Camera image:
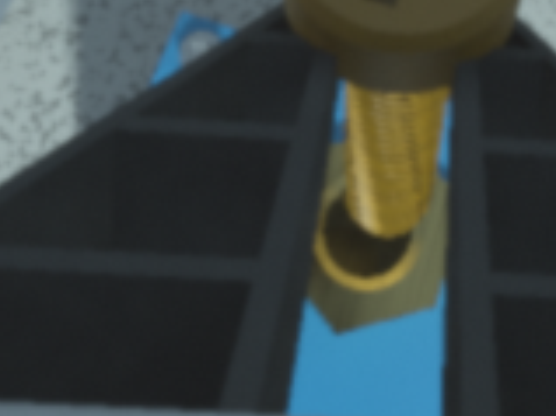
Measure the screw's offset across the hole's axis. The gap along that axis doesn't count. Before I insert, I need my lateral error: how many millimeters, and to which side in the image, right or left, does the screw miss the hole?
1.2 mm, right
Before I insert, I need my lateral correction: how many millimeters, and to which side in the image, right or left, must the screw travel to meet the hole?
1.2 mm, left
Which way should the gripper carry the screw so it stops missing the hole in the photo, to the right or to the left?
It should carry it to the left.
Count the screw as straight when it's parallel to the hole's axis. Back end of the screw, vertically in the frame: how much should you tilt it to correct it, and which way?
7°, down
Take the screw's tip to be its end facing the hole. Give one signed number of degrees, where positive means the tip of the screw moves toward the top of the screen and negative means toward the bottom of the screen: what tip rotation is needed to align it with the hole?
7
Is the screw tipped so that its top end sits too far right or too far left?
left
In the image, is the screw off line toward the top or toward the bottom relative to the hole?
Toward the top
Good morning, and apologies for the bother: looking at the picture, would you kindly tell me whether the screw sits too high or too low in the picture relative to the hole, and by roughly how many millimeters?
Too high, by 2.7 mm
